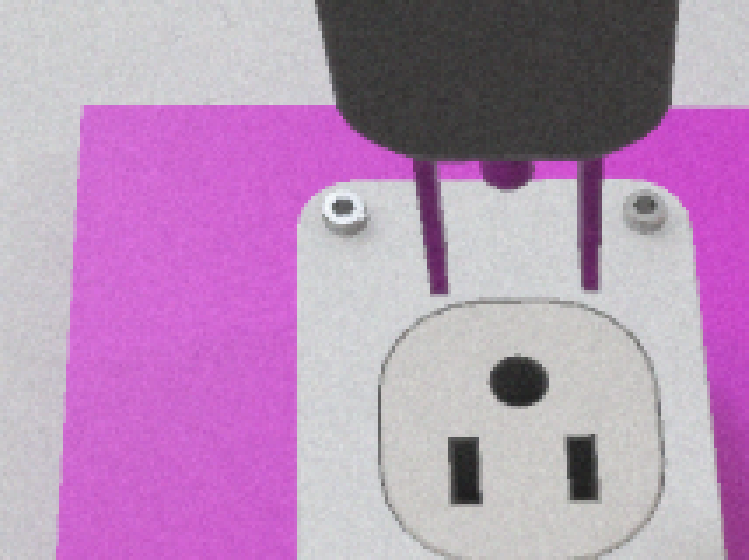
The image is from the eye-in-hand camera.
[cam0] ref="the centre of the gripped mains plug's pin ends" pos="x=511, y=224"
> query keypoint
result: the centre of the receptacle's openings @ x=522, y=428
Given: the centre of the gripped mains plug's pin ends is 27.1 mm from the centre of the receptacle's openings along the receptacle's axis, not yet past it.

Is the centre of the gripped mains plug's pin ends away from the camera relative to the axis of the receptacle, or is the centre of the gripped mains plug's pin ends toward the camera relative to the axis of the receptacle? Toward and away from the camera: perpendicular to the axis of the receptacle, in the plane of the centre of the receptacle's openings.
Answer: Away

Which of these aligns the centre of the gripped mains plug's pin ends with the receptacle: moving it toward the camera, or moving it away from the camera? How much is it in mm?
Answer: Toward, 2 mm

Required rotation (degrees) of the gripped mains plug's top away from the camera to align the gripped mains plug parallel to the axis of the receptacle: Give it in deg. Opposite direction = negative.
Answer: -6
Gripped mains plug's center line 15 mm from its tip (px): x=501, y=55
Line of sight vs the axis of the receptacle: 34 degrees
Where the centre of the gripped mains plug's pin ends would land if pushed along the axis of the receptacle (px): x=520, y=413
